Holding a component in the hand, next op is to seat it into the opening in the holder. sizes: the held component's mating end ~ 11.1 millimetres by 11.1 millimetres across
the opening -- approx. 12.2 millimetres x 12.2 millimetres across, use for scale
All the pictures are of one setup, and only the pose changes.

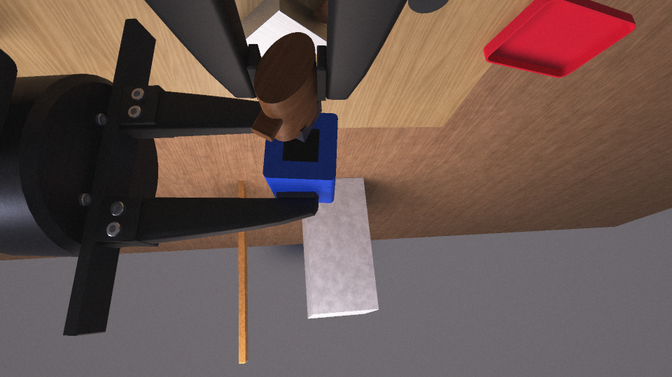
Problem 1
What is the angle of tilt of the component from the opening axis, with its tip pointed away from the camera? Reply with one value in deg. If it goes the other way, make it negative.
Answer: 0

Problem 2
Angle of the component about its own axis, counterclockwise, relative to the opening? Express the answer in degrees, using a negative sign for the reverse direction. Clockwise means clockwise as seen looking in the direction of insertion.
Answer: -25

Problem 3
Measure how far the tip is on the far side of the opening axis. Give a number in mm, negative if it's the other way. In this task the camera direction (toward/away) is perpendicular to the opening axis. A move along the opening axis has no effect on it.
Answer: -0.2

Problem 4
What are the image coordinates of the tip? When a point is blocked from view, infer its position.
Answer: [297, 123]

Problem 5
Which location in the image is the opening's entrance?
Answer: [301, 144]

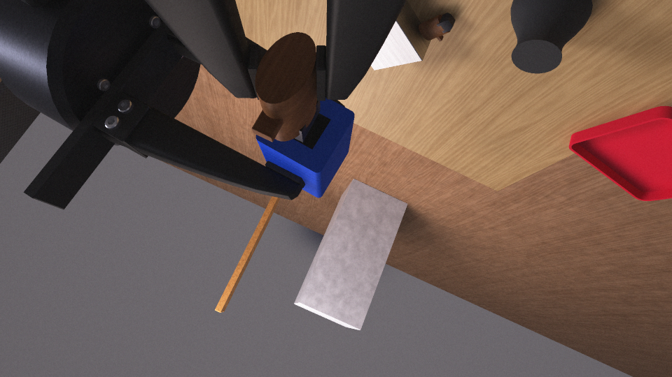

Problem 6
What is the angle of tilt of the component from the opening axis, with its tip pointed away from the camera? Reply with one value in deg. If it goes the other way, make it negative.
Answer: 0

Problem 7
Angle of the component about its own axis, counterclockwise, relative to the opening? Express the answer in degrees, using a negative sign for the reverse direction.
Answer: 4

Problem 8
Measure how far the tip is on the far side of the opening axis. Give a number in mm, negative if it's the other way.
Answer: -3.4

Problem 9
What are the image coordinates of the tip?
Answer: [295, 122]

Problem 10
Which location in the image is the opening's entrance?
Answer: [305, 125]

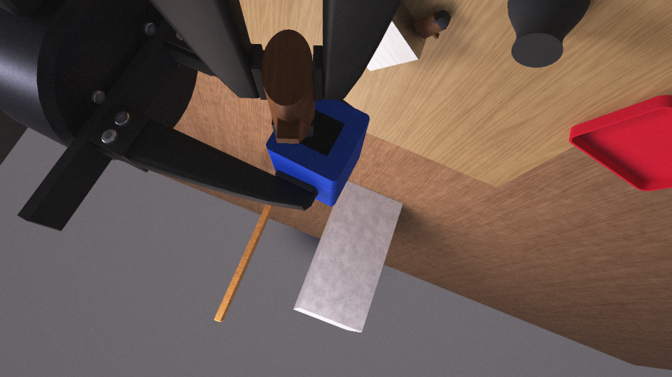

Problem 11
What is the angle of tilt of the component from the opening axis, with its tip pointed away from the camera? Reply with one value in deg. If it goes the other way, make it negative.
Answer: 0

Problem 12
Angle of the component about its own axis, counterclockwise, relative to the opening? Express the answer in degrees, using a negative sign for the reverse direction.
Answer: 26

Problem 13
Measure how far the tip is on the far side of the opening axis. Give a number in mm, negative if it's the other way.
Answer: 1.6

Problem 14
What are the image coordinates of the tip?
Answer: [295, 123]

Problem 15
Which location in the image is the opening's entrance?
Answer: [318, 131]

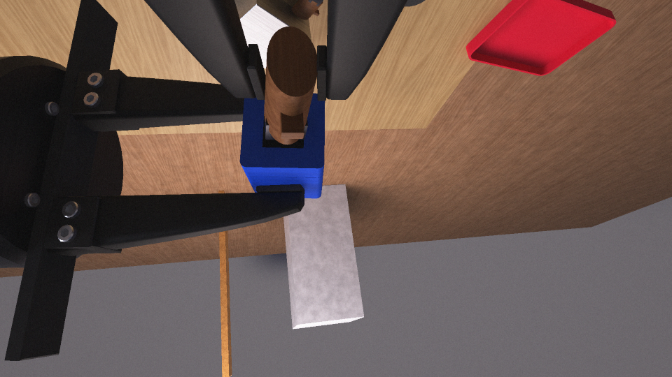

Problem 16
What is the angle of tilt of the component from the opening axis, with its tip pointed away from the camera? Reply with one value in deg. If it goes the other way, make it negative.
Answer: -4

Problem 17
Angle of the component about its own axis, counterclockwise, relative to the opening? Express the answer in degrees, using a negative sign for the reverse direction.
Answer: 5

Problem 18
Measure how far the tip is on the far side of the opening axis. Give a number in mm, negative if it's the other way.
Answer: -0.3

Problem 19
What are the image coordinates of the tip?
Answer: [283, 128]

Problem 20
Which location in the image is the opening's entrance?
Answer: [283, 129]

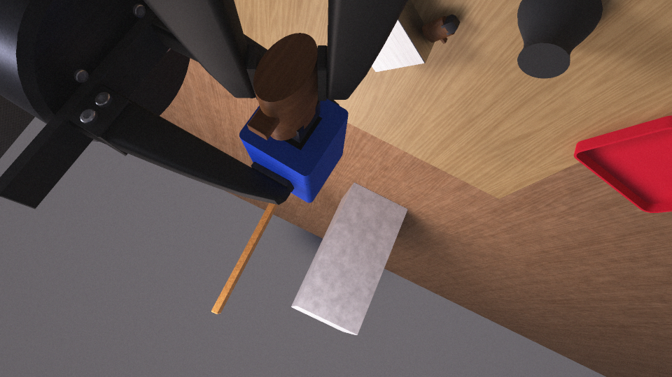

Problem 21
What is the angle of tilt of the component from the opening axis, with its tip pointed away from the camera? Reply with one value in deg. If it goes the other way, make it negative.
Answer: 0

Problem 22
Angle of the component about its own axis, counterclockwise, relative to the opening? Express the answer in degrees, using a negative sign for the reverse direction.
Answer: 0

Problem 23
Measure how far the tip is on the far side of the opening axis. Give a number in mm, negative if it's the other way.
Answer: 0.2

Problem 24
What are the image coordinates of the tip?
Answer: [294, 123]

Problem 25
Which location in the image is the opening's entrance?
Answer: [294, 124]

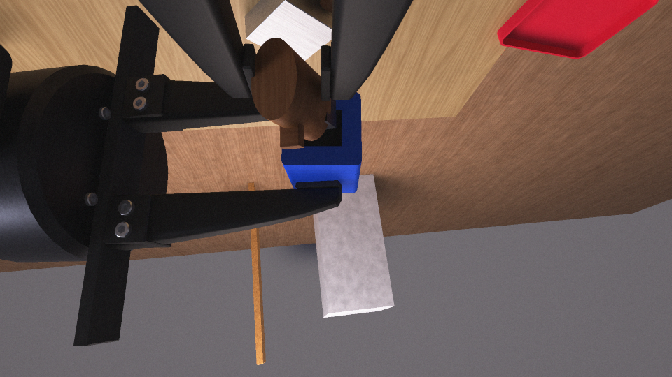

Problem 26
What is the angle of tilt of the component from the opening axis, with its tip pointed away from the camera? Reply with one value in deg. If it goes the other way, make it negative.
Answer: 7

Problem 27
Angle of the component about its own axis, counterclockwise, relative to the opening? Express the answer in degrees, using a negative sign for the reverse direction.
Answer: 0

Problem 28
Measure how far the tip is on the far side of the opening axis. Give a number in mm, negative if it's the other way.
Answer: 1.8

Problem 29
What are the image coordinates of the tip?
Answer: [322, 114]

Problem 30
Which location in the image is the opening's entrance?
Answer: [322, 127]

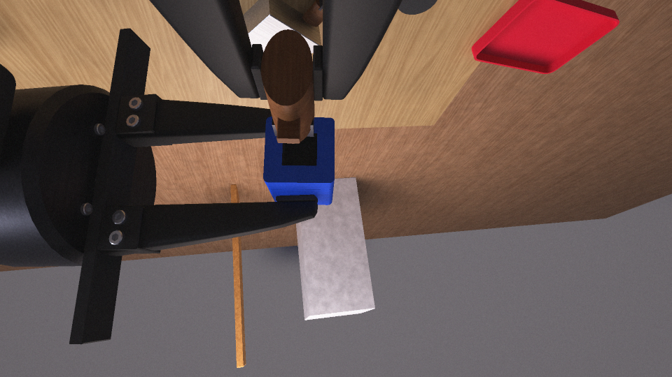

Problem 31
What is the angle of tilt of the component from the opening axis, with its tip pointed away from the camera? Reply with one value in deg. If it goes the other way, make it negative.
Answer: 0

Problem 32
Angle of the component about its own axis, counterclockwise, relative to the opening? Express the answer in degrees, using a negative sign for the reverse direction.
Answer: 0

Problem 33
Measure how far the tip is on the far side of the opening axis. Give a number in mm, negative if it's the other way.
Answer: 0.0

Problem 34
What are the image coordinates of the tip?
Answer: [295, 123]

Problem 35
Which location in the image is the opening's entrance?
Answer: [299, 149]

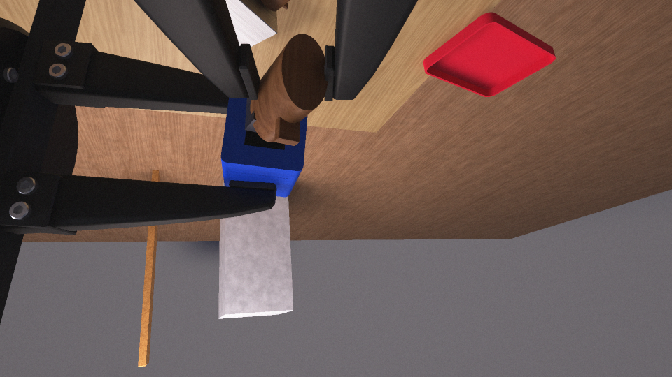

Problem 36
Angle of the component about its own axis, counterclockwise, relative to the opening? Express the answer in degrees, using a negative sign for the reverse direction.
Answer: 3

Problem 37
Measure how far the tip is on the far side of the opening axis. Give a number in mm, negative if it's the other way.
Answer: 0.2

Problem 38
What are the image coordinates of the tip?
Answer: [261, 119]

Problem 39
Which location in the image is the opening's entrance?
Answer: [266, 129]
